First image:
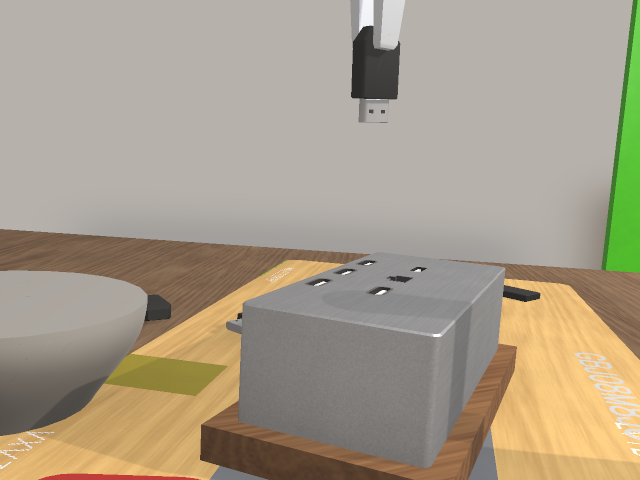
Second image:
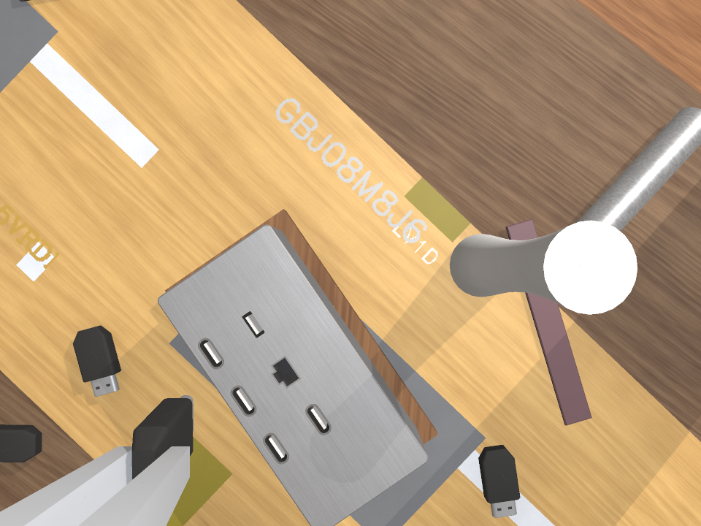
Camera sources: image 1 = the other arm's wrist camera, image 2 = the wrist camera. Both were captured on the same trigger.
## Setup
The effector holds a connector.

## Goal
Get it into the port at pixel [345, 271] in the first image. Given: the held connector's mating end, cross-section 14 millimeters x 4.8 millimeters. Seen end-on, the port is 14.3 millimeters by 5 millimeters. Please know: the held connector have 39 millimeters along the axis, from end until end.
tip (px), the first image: (373, 122)
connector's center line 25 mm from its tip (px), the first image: (375, 61)
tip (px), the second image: (186, 414)
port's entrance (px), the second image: (243, 401)
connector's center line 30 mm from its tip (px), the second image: (155, 455)
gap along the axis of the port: 62.8 mm
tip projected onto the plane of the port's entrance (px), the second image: (232, 372)
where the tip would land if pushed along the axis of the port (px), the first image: (363, 267)
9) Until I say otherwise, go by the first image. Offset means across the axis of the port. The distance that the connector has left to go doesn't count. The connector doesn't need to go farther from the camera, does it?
No, it doesn't.
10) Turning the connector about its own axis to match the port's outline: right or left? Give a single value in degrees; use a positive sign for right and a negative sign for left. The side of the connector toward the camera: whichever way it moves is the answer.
34
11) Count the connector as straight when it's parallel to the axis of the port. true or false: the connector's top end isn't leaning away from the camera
true
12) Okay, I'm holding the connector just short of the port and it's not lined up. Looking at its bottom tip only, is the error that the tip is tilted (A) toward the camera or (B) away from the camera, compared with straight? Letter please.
B
